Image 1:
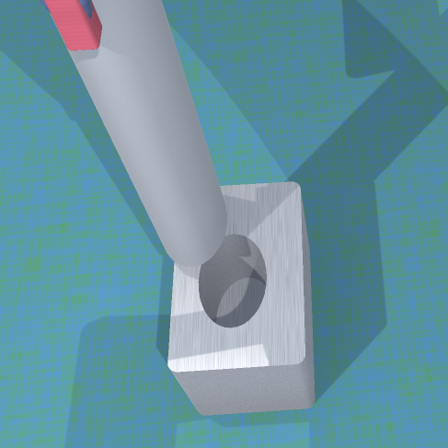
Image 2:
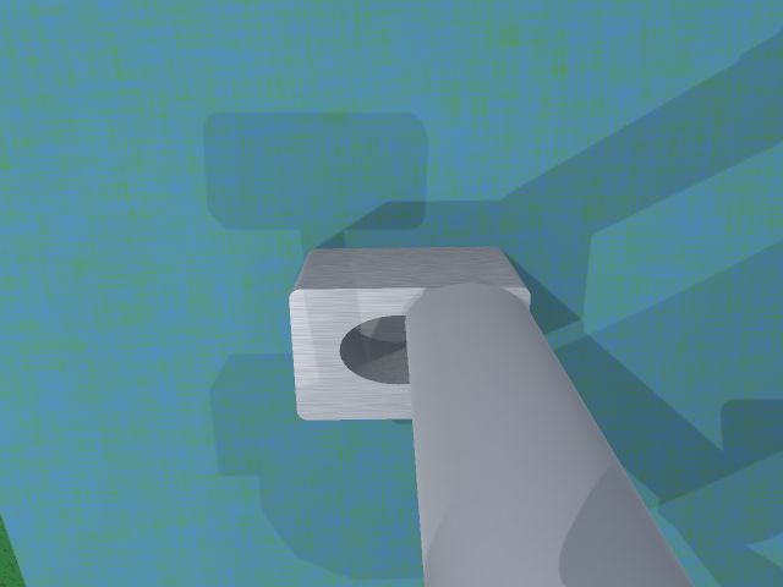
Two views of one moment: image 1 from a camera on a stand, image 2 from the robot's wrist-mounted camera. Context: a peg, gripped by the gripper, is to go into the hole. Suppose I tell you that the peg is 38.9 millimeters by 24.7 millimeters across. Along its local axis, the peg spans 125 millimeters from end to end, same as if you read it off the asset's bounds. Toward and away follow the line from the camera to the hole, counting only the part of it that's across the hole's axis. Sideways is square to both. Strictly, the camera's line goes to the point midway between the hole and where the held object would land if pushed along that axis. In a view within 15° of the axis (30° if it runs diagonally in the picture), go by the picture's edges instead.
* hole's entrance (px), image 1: (232, 279)
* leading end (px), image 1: (193, 221)
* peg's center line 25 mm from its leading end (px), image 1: (178, 182)
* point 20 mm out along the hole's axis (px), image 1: (222, 252)
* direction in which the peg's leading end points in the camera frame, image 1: [0.01, 0.48, 0.88]
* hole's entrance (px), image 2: (398, 350)
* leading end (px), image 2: (467, 320)
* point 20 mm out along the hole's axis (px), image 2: (399, 378)
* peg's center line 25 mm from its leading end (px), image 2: (478, 355)
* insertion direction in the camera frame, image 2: [-0.01, -0.34, 0.94]
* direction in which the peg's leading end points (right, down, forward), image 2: [-0.01, -0.34, 0.94]
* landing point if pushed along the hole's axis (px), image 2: (464, 311)
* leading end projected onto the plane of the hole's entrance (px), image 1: (198, 232)

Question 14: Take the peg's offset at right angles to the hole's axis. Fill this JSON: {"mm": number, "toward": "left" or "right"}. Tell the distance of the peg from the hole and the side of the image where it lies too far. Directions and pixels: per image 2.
{"mm": 23, "toward": "right"}

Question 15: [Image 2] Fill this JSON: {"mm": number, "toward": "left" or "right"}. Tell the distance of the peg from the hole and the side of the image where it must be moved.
{"mm": 23, "toward": "left"}

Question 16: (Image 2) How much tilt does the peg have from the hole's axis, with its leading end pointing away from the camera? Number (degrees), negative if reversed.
0

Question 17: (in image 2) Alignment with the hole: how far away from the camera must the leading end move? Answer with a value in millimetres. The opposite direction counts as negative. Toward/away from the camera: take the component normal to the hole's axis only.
10

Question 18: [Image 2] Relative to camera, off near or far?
Near

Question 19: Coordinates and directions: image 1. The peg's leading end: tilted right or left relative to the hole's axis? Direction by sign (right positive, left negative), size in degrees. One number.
0
